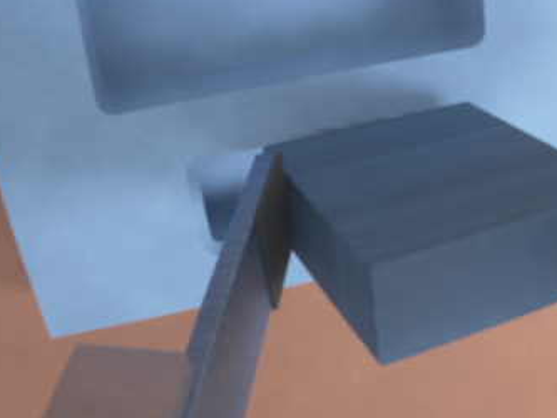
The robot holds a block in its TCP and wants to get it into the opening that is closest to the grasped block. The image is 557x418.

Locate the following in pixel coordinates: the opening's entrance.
[315, 184]
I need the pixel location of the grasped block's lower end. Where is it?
[373, 161]
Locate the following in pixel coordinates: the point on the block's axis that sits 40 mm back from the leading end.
[489, 255]
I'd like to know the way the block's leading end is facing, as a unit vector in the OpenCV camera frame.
[-0.49, -0.28, 0.83]
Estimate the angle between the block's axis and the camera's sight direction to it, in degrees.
31 degrees
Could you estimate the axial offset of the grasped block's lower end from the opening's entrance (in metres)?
0.0066 m
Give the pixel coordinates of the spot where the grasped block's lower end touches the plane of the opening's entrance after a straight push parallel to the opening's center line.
[364, 149]
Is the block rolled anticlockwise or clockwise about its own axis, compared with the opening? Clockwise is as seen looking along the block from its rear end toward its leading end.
Clockwise
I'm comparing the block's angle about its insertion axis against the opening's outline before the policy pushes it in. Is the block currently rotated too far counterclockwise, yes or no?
No.
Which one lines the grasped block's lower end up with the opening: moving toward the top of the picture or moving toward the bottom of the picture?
Down
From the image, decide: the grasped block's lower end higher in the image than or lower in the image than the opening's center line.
Higher
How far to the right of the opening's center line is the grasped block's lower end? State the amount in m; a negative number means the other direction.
0.0100
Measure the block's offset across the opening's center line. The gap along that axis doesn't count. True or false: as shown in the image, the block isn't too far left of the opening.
True
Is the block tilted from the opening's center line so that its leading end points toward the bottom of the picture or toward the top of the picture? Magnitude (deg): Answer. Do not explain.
Down, 1 degree
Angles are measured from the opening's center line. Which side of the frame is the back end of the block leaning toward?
Right
